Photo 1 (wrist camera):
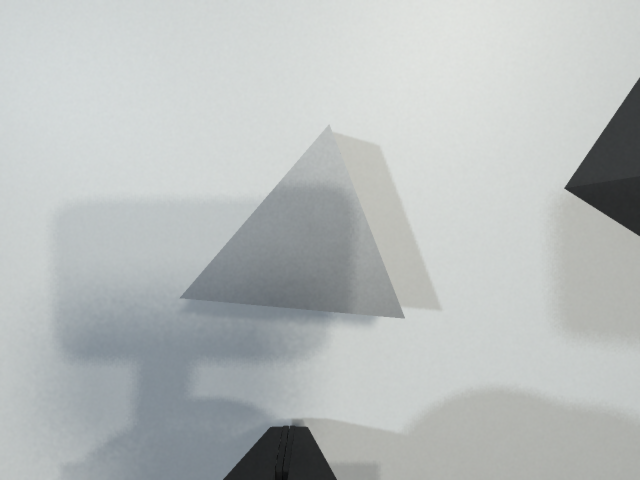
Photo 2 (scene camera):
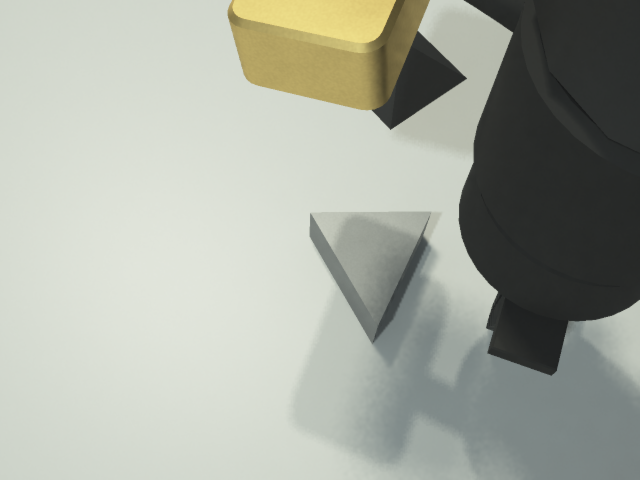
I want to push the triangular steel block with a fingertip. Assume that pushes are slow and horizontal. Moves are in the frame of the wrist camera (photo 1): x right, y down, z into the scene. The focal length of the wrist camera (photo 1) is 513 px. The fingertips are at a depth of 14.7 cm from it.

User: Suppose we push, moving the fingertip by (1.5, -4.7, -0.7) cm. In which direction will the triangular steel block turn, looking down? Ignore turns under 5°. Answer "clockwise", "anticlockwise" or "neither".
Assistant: anticlockwise
